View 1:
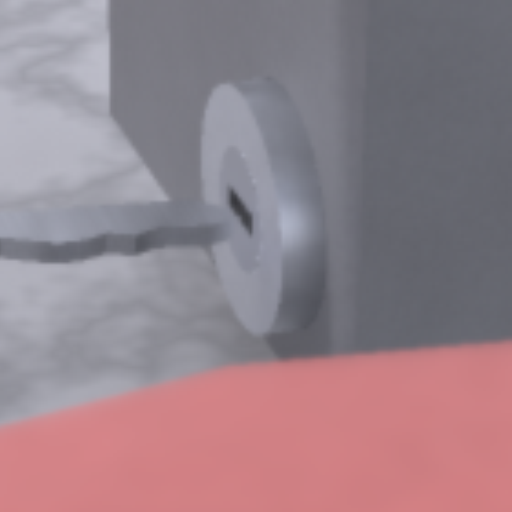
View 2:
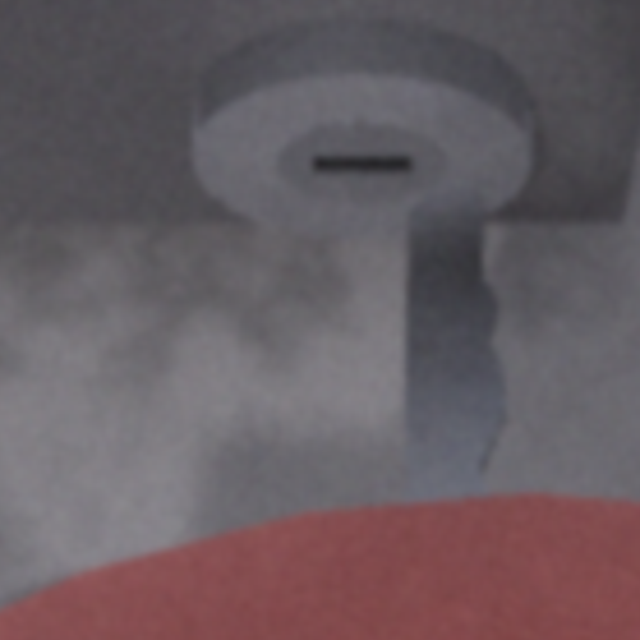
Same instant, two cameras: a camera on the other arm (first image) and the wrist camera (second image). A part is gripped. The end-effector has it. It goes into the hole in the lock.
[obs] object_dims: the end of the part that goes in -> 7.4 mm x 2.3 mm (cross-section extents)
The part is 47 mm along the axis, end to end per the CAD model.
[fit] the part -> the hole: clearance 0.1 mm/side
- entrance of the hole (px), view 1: (240, 209)
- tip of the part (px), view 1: (230, 223)
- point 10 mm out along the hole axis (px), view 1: (148, 223)
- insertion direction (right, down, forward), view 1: [0.93, -0.15, 0.32]
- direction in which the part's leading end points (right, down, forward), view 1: [0.93, -0.08, 0.36]
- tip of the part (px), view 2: (455, 187)
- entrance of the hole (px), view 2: (362, 163)
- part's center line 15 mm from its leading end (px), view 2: (456, 361)
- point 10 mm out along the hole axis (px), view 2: (360, 279)
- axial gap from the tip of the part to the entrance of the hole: 4 mm
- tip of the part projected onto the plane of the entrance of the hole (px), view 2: (455, 147)
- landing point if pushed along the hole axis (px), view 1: (263, 218)
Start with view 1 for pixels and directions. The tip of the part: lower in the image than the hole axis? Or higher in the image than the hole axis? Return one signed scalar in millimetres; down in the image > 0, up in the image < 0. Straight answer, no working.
+1
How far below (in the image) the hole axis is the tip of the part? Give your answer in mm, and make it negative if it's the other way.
+1
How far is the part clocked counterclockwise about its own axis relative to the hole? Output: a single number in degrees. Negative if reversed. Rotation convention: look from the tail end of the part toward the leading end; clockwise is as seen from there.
0
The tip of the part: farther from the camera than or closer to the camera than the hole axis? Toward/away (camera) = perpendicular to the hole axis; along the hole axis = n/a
closer
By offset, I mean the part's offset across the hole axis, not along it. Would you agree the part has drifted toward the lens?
Yes
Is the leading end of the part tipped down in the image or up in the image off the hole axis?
down
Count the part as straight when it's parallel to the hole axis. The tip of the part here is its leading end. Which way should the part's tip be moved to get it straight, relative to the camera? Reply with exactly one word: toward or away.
toward
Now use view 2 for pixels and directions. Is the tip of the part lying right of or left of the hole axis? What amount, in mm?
7 mm right
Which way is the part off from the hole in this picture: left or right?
right
